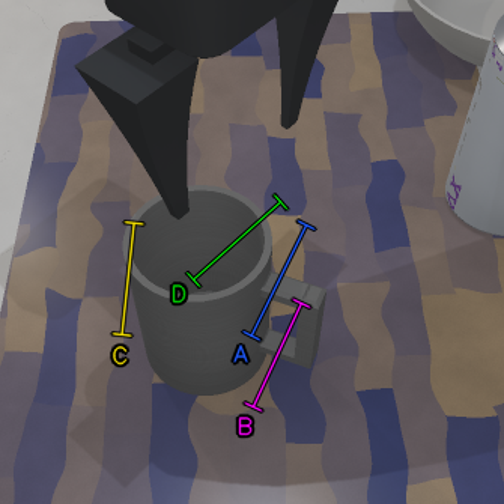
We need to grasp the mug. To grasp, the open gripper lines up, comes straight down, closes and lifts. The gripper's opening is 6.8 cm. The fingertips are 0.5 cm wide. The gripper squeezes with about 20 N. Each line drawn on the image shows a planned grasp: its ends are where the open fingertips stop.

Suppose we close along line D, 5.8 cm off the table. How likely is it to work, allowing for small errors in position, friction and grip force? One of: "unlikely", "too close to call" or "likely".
likely
